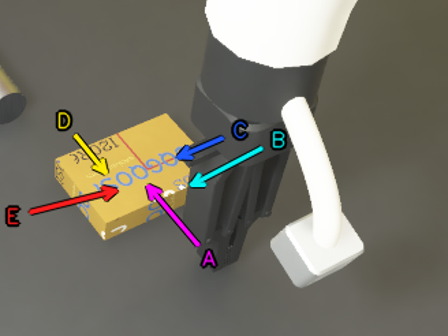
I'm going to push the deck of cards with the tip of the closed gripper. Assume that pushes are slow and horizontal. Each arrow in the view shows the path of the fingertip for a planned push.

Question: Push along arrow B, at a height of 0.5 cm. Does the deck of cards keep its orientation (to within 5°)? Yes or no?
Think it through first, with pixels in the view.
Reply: The push goes from (261, 148) to (192, 184).
In the view, it goes mostly left.
The center of mass is at (136, 174). Projected to the push's height, it's at (135, 178).
The push's line passes below the center of mass.
Pushing left, below the center of mass, turns it clockwise.
Answer: No
